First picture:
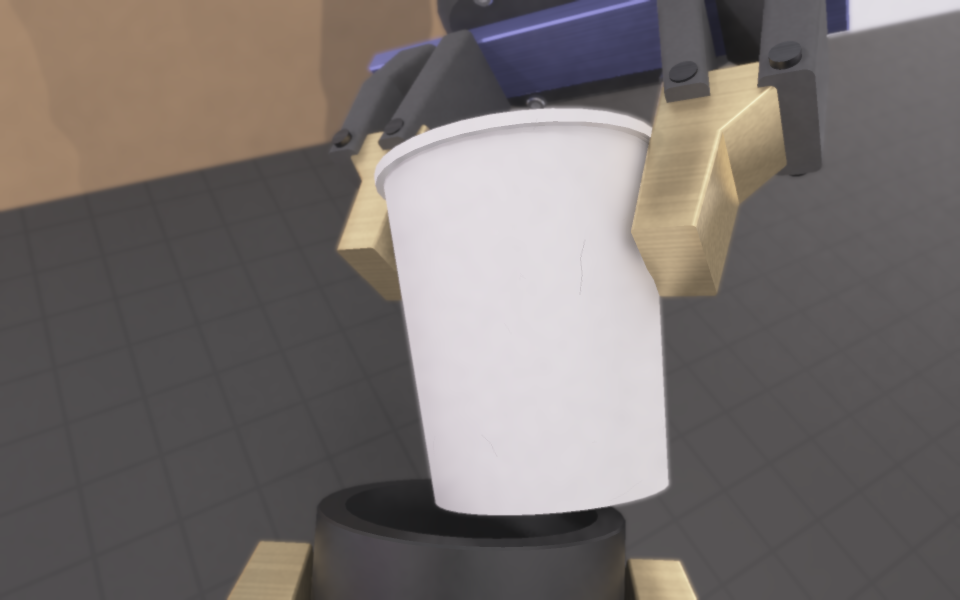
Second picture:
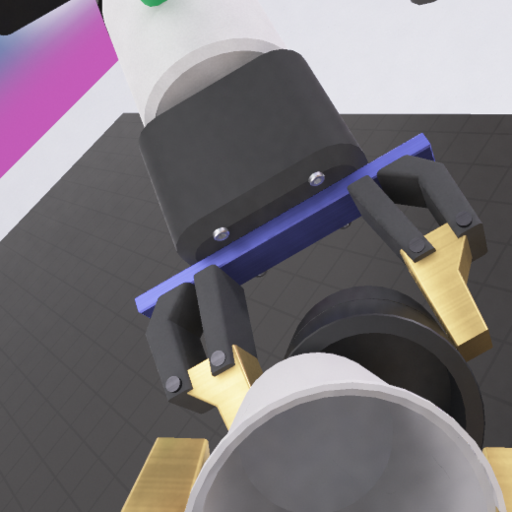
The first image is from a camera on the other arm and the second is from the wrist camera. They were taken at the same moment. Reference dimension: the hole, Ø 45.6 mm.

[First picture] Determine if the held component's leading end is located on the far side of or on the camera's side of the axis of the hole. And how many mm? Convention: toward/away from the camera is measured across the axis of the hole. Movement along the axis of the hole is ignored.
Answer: 5.2 mm to the camera's side
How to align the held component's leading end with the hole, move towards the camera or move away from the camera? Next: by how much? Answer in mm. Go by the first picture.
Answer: 5.2 mm away
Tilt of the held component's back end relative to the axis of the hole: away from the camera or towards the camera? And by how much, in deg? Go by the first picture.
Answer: 1° away
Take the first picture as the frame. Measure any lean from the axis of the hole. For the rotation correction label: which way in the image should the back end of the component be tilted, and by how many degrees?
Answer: Right, 8°
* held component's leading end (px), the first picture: (550, 489)
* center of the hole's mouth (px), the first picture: (471, 505)
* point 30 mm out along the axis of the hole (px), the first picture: (479, 341)
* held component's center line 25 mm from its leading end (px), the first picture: (534, 346)
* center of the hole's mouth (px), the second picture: (375, 422)
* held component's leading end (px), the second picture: (316, 434)
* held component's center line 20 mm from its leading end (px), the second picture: (324, 463)
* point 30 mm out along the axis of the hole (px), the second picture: (381, 472)
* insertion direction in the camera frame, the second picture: [0.04, -0.02, 1.00]
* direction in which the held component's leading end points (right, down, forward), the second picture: [-0.10, 0.03, 0.99]
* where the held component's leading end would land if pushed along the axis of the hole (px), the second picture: (317, 427)
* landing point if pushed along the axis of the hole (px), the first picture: (549, 516)
